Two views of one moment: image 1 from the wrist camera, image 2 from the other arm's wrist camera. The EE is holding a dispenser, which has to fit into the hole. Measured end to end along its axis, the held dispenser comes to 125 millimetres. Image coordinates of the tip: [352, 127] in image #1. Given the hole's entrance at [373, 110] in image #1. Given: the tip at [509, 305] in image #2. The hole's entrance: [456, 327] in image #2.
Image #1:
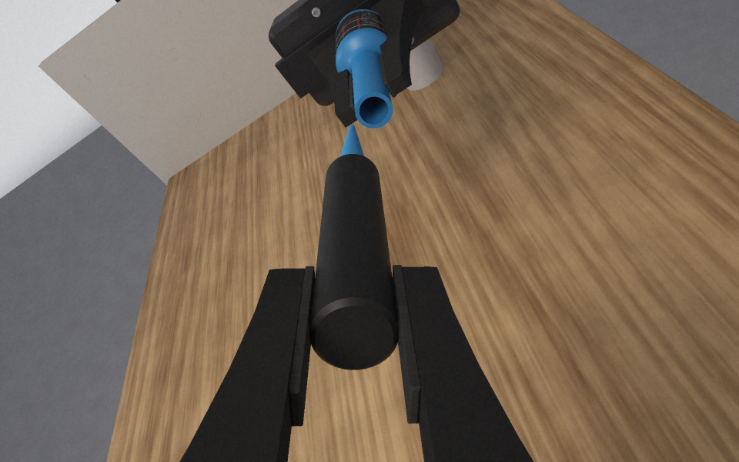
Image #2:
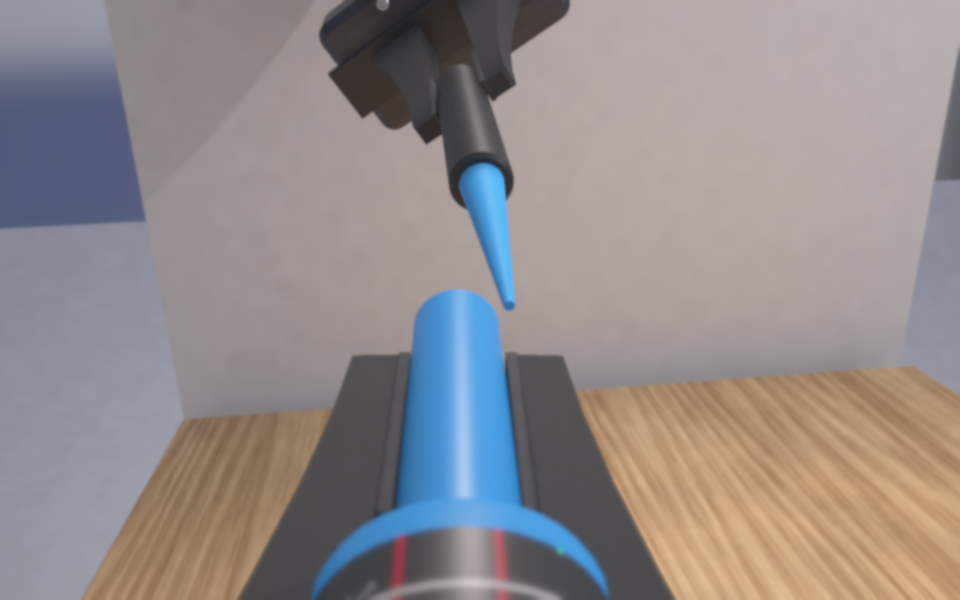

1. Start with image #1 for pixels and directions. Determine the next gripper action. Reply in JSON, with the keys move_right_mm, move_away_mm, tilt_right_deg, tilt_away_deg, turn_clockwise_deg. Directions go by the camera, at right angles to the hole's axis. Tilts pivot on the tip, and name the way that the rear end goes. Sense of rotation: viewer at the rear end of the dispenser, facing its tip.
{"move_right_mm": 8.7, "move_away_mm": -3.3, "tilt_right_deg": 0, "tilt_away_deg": 8, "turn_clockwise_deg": 0}
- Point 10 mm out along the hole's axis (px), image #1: [375, 121]
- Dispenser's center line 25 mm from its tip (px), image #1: [352, 149]
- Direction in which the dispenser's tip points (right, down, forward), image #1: [-0.03, -0.45, 0.89]
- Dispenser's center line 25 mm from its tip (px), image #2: [493, 237]
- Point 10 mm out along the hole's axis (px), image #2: [456, 301]
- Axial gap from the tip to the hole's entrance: 5.5 mm
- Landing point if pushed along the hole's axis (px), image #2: [511, 320]
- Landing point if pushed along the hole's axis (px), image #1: [351, 121]

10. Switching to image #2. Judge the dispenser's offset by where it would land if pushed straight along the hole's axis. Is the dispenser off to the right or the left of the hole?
It's off to the right.

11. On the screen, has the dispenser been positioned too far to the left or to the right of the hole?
It has been positioned too far to the right.

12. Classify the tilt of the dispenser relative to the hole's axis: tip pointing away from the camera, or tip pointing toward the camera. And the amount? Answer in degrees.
7° away

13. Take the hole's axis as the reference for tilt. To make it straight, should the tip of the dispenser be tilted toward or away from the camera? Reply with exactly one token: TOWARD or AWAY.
TOWARD
